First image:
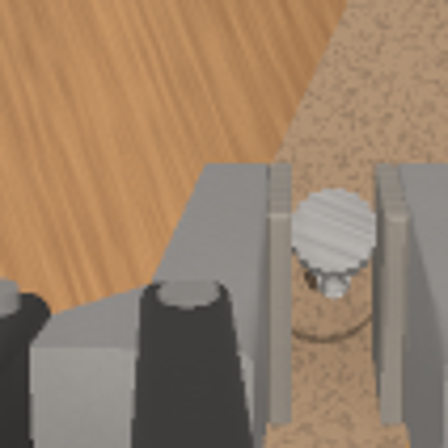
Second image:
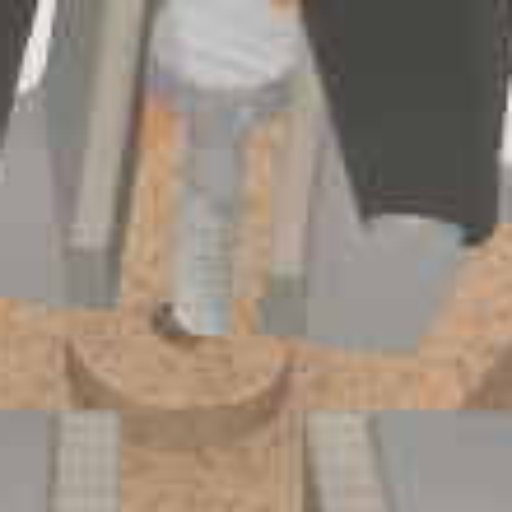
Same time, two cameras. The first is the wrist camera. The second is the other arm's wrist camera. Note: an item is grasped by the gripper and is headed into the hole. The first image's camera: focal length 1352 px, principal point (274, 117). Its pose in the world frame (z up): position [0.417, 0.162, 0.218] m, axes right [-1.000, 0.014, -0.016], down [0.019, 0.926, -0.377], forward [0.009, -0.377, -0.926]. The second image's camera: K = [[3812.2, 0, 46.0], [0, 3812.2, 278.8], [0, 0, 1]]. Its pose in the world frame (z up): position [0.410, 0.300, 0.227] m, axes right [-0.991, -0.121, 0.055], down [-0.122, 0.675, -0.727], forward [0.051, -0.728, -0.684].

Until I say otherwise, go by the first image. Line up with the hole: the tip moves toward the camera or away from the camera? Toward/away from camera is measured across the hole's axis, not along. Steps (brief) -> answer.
The first image: tip at (334, 283), hole at (322, 276)
The second image: tip at (203, 317), hole at (182, 322)
Let g be the gap along the axis, d the offset away from the first image's camera, and s the offset to the right in the first image
s ≈ 1.5 mm
In the first image it looks -0.8 mm out along the axis: 0.27 g + 0.96 d - 0.02 s = -0.8
In the second image it looks 0.5 mm out along the axis: 0.72 g + 0.68 d - 0.09 s = 0.5
Solving: g = 2.2 mm, d = -1.4 mm
So: Away

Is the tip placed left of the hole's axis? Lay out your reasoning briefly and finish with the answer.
Tip at (334, 283), hole at (322, 276)
Gap along the axis ≈ 2.2 mm
Pushed straight in, it lands at (333, 288)
Its miss has a component of 12.0 px right
Scale that way ≈ 8.0 px/mm
Offset = 12.0 / 8.0 = 1.5 mm
So: No
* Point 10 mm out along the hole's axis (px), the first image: (324, 254)
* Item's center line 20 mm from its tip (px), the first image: (334, 239)
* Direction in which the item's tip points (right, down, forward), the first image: [0.04, 0.36, 0.93]
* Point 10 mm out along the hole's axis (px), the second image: (195, 210)
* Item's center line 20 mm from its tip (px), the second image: (221, 87)
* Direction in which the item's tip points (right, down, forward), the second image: [-0.03, 0.72, 0.70]
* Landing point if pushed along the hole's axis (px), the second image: (200, 341)
